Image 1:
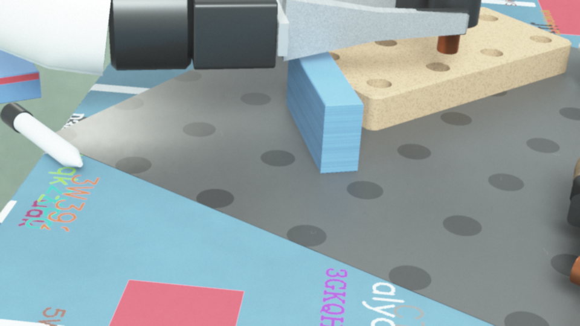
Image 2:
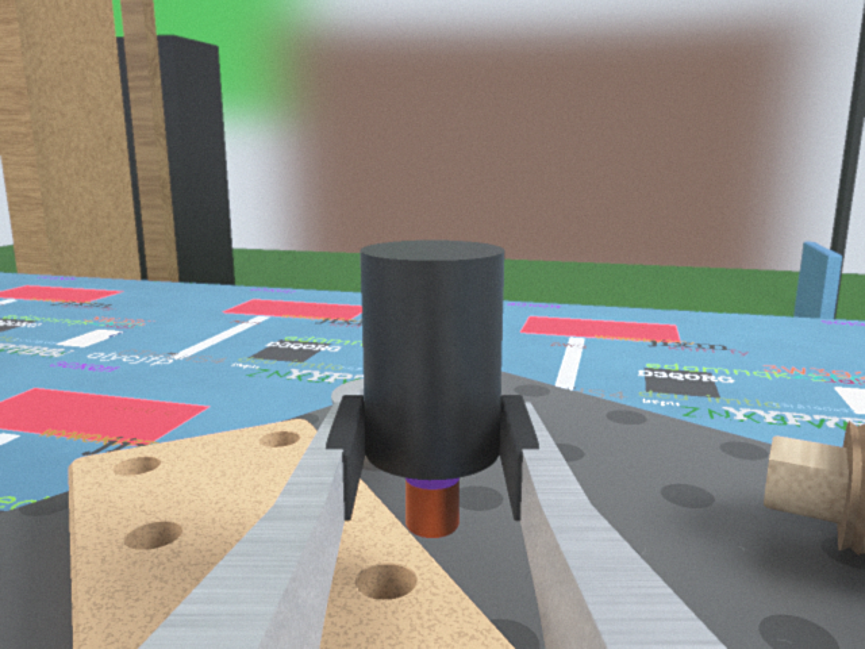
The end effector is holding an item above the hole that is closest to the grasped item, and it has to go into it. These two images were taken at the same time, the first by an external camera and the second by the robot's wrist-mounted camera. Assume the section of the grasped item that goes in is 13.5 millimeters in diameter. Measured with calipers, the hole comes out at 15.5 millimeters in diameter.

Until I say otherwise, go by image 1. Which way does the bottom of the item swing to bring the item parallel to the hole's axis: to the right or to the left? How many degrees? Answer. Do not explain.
0°
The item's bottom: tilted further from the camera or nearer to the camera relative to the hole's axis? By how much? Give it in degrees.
0°
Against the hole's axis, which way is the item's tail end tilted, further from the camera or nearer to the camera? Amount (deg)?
0°
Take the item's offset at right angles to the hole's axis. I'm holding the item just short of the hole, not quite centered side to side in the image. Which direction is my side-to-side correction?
Leftward.
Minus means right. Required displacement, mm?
4.3 mm
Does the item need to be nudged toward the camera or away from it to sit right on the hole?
Away from it
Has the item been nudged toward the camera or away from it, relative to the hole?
Toward it
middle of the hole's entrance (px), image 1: (438, 66)
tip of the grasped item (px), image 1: (447, 50)
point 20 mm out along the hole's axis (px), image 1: (442, 37)
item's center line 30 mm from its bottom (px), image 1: (453, 5)
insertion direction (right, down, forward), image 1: [-0.05, 0.88, 0.48]
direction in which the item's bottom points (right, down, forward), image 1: [-0.05, 0.88, 0.48]
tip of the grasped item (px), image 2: (432, 524)
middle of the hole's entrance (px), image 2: (386, 580)
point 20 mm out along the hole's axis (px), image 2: (385, 510)
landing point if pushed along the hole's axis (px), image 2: (432, 580)
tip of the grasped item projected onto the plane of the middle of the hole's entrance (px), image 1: (444, 74)
